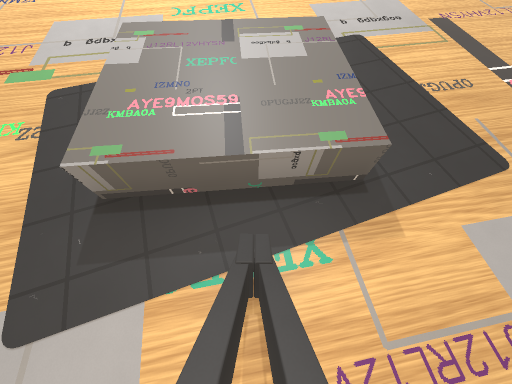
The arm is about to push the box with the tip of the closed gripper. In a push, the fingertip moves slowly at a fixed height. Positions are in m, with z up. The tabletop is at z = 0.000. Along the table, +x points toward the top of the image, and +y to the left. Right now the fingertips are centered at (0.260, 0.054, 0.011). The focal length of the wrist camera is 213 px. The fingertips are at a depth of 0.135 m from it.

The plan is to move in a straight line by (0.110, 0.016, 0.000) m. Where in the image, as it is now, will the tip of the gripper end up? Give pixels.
(236, 124)

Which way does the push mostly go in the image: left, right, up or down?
up

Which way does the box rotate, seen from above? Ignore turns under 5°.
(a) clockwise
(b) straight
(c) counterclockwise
b

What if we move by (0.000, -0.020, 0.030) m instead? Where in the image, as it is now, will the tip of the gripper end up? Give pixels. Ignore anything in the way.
(293, 234)

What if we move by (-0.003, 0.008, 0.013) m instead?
(240, 249)

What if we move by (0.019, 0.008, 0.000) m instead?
(242, 221)
